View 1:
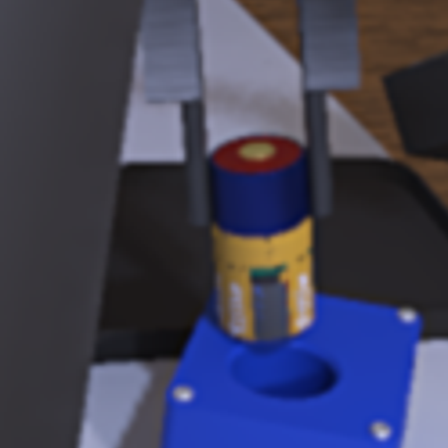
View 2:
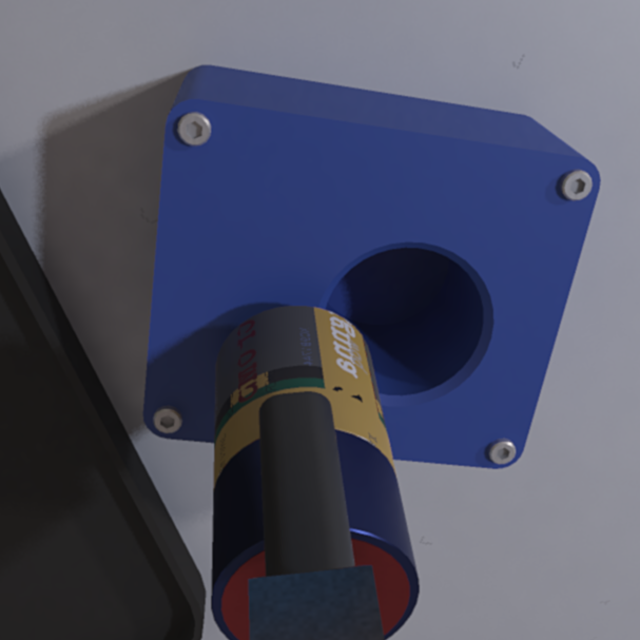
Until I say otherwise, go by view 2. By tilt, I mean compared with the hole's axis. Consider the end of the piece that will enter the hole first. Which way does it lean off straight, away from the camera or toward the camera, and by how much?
Toward the camera, 10°
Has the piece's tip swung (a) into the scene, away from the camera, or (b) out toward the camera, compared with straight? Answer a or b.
b
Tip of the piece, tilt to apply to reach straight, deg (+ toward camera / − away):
-10°
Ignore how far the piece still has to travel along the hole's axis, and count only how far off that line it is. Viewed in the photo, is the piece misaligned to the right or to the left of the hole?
Left
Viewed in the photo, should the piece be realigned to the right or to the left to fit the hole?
Right
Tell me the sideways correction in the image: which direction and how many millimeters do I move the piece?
Right, 25 mm
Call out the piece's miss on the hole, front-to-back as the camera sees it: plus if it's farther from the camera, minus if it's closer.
+2 mm
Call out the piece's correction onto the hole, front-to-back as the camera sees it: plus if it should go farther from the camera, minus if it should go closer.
-2 mm
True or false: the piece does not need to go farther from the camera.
True
